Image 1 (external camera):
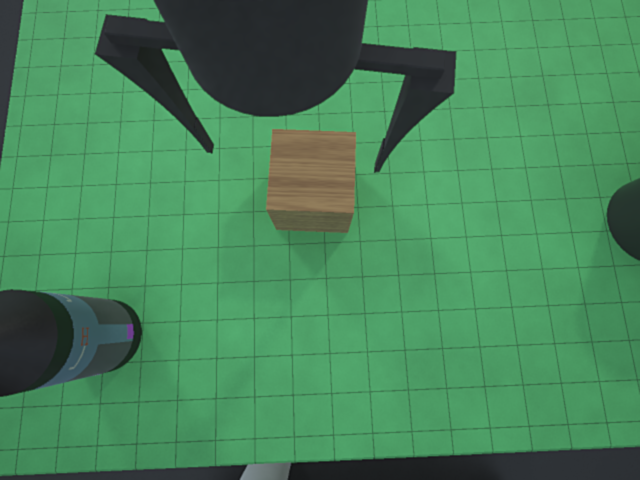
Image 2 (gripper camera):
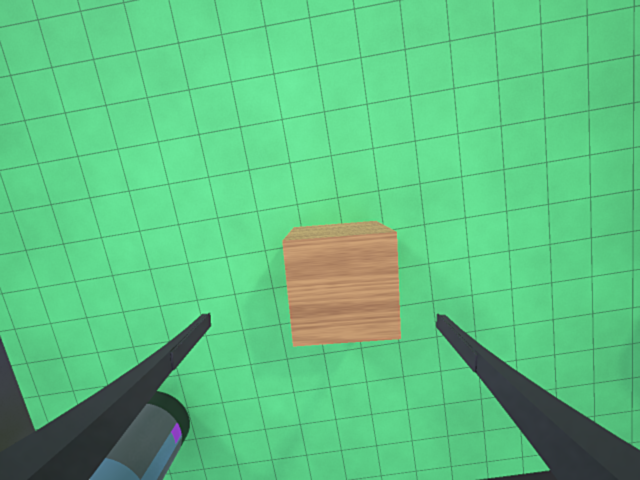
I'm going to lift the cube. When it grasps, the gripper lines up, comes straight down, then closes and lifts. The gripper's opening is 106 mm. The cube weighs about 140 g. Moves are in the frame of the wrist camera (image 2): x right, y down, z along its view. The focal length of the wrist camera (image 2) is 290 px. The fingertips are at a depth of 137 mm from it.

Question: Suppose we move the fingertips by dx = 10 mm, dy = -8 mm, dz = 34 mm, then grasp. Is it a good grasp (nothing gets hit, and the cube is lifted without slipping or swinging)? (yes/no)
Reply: yes

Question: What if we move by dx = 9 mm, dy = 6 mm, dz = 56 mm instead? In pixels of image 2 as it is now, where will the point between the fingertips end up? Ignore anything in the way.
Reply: (335, 305)
